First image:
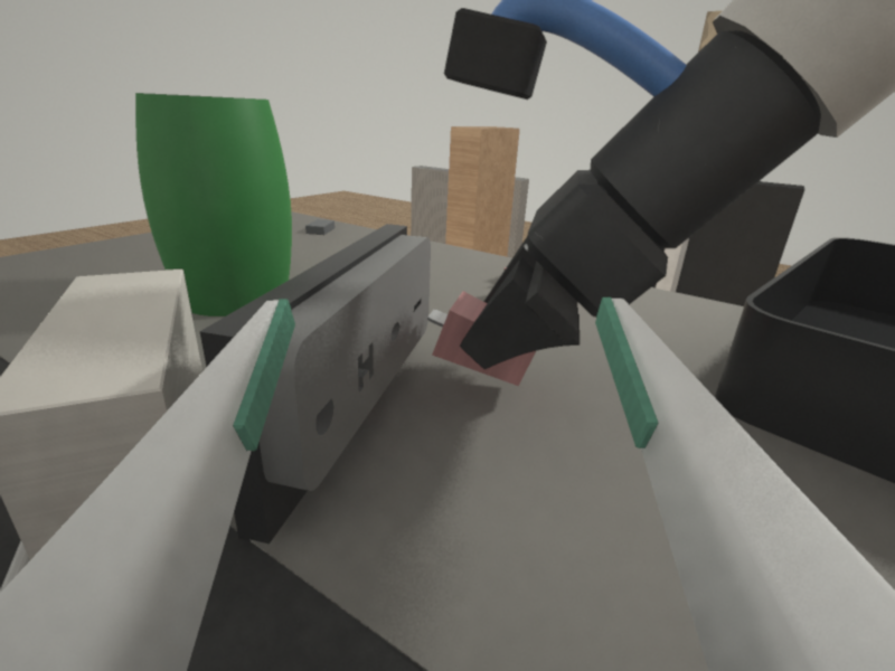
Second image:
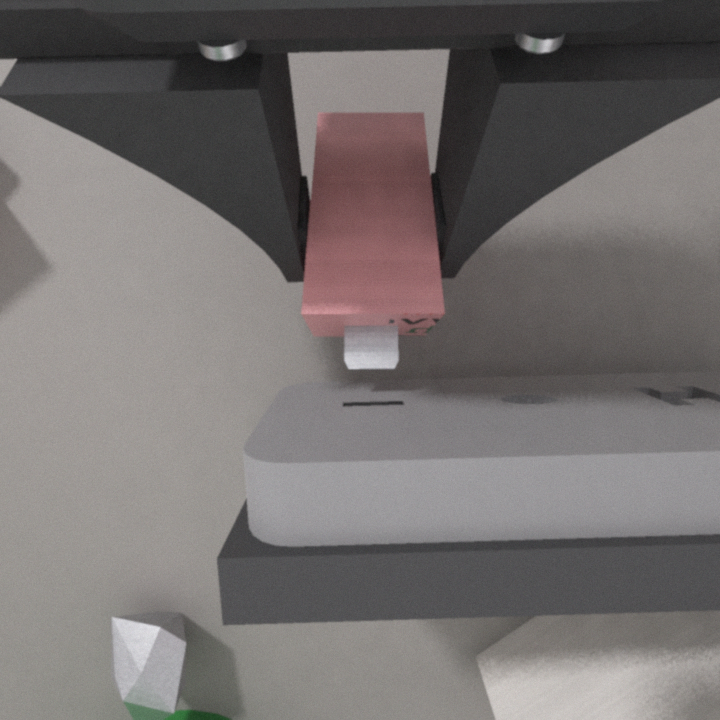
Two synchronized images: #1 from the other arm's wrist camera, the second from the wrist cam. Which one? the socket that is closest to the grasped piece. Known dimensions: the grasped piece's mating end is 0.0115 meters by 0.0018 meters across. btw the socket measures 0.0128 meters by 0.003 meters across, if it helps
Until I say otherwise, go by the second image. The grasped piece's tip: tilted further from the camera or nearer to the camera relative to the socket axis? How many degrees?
17° nearer
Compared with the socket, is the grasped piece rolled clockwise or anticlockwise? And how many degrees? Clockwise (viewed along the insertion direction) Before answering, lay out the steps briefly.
Across its tip, its midline runs from (348, 369) to (394, 368)
Matched to the socket, that would run from (348, 369) to (394, 368)
So it's rolled about 0°
So: 0°
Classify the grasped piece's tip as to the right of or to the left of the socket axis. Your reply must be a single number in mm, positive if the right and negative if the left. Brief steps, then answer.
Tip at (371, 369), socket at (373, 403)
Gap along the axis ≈ 6.6 mm
Pushed straight in, it lands at (372, 398)
Its miss has a component of 1.1 px to the left
Scale that way ≈ 4.69 px/mm
Offset = 1.1 / 4.69 = 0.2 mm
So: -0.2
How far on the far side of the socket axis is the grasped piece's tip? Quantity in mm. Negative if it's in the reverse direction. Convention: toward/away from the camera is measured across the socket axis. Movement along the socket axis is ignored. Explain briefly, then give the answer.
The second image: tip at (371, 369), socket at (373, 403)
The first image: tip at (430, 314), socket at (417, 304)
Let g be the gap along the axis, d the offset away from the second image's camera, and s the offset to the right in the second image
s ≈ -0.2 mm
In the second image it looks 7.4 mm out along the axis: 0.96 g + 0.28 d = 7.4
In the first image it looks 3.7 mm across the axis (down is positive): 0.94 d + 0.35 s = 3.7
Solving: g = 6.5 mm, d = 4.0 mm
So: +4.0
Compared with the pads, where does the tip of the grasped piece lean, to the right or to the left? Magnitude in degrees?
1° left
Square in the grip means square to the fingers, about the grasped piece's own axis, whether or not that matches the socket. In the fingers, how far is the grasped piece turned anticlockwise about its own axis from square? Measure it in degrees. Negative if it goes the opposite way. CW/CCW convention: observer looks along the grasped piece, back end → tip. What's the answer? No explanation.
0
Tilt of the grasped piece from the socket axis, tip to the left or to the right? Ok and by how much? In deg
1° left
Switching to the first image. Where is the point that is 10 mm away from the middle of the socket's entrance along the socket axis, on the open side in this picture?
(437, 307)
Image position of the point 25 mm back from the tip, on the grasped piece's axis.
(477, 335)
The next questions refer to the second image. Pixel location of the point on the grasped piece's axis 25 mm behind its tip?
(370, 256)
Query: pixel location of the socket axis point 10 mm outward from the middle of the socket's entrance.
(372, 356)
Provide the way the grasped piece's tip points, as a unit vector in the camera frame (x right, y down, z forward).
[0.00, 0.99, -0.12]
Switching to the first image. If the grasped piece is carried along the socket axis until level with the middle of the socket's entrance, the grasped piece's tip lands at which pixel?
(417, 312)
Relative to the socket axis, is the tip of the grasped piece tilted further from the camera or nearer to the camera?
Nearer
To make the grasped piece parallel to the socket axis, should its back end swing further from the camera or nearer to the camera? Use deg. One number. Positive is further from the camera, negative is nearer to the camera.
-6
